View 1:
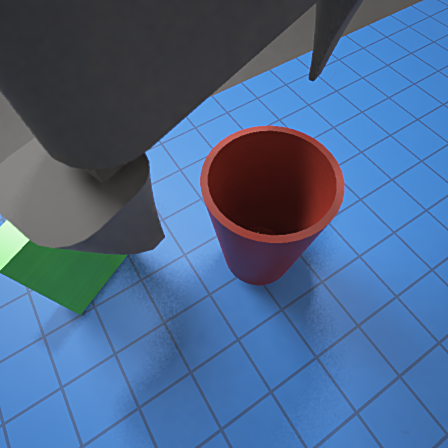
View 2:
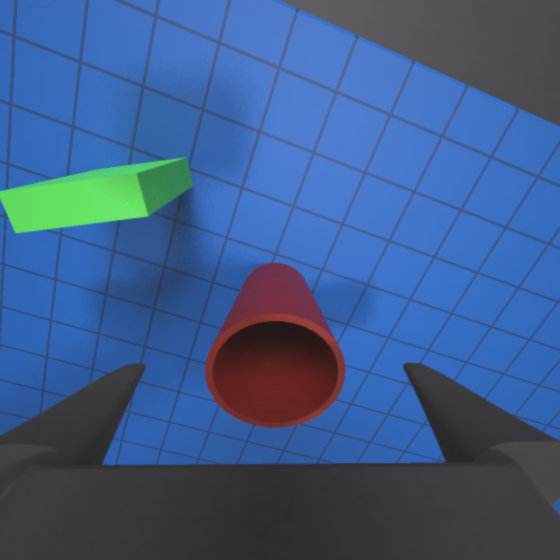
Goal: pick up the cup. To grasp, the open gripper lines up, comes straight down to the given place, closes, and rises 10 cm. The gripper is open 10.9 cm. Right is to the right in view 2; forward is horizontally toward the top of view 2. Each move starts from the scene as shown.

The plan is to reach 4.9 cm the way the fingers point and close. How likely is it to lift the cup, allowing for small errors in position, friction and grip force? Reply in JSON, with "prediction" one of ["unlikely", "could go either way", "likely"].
{"prediction": "likely"}

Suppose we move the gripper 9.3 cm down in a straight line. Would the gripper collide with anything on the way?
Yes.

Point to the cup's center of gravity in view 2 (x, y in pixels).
[275, 324]

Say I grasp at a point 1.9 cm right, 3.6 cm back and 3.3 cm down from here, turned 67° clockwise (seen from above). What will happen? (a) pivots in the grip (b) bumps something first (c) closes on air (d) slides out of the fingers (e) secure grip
b

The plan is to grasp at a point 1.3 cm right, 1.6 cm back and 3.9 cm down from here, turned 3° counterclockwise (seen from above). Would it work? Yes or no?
Yes

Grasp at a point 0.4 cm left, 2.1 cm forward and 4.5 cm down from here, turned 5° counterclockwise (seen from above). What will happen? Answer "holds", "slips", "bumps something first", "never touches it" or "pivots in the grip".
slips
